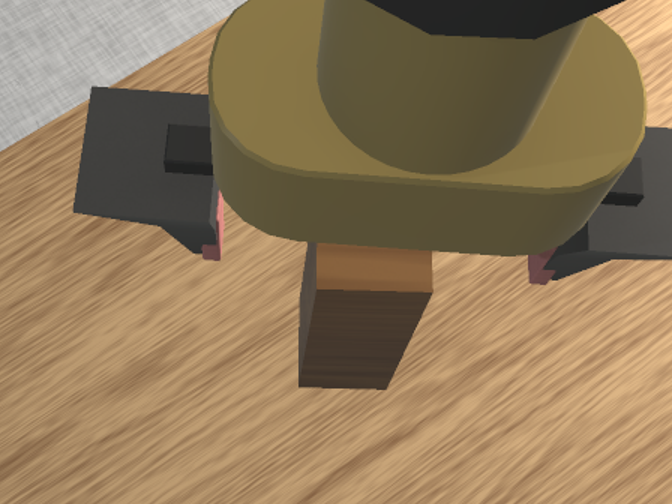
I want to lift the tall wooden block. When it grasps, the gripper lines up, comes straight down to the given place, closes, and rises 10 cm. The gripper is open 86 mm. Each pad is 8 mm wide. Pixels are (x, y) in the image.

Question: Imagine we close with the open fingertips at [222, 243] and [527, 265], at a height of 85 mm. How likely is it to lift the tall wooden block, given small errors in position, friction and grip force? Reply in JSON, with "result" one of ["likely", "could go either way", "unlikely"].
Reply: {"result": "likely"}
